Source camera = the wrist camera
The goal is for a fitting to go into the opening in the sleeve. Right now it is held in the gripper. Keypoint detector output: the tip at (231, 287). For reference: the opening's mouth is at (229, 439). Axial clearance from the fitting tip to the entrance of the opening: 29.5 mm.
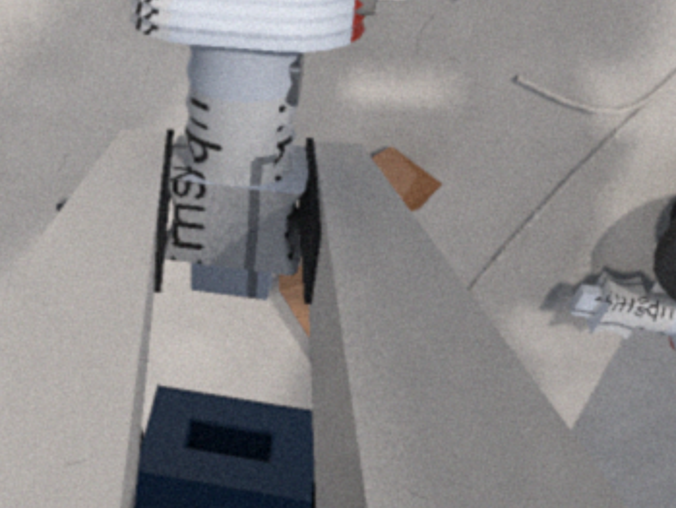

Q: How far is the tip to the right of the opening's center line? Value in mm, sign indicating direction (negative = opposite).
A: -2.3
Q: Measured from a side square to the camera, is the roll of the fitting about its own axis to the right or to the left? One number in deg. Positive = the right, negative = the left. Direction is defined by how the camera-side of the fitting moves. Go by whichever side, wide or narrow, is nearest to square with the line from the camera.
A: -7
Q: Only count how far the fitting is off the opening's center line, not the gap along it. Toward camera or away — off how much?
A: 3.8 mm away from the camera.
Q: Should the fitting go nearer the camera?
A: Yes
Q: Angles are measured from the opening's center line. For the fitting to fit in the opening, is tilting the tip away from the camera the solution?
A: Yes
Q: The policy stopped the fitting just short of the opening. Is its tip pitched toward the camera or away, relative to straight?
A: Its tip is pitched toward the camera.
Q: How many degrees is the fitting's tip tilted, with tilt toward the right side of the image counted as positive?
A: 2°
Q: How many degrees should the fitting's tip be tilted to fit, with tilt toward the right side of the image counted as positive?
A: -2°
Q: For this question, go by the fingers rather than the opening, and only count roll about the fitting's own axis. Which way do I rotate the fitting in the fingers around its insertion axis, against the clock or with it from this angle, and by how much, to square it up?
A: Against the clock, 9°
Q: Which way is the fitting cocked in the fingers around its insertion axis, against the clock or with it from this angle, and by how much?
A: With the clock, 9°
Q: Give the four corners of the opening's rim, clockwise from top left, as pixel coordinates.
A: (191, 419), (273, 433), (269, 460), (186, 446)
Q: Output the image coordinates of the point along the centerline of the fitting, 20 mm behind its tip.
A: (237, 176)
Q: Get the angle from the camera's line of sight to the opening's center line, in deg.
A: 46
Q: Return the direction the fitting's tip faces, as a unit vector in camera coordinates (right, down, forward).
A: [0.03, 0.88, 0.48]
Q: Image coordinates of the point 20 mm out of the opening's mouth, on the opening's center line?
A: (239, 350)
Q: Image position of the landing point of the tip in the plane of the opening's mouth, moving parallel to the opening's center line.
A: (218, 422)
